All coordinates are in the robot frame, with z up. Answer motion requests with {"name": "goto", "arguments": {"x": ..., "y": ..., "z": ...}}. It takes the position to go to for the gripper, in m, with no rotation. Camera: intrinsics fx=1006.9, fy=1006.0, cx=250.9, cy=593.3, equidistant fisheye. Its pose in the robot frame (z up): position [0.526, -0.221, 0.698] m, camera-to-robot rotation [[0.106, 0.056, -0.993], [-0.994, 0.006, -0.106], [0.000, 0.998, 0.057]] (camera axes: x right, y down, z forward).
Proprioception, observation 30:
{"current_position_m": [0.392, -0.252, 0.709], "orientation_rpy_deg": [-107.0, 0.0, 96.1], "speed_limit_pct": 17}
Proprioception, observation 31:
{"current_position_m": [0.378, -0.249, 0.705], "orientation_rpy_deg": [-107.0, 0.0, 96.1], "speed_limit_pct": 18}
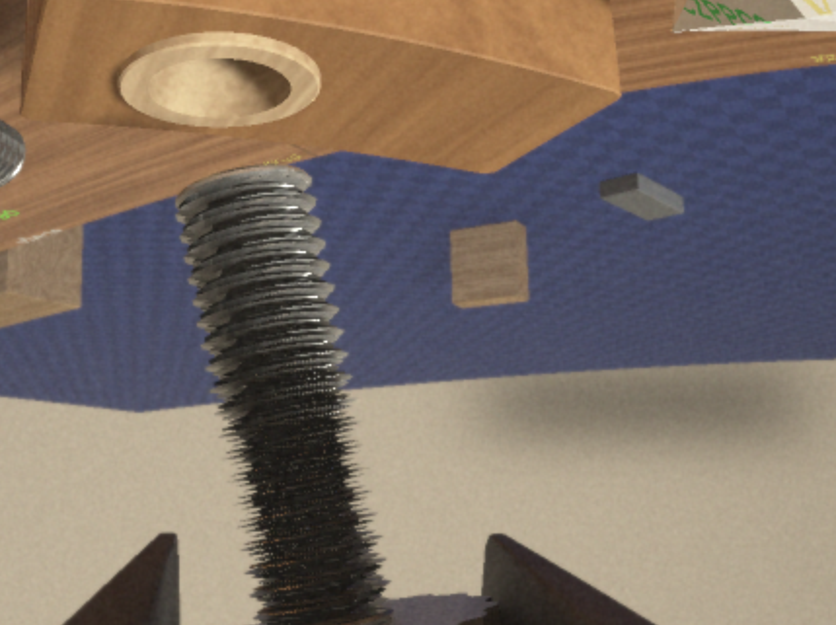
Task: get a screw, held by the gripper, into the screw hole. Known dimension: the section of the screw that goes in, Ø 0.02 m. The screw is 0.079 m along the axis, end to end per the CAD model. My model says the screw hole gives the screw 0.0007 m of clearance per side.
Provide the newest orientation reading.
[-107.0, 0.0, 96.1]
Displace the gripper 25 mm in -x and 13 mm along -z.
{"name": "goto", "arguments": {"x": 0.353, "y": -0.249, "z": 0.692}}
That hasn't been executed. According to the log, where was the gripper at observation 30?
[0.392, -0.252, 0.709]
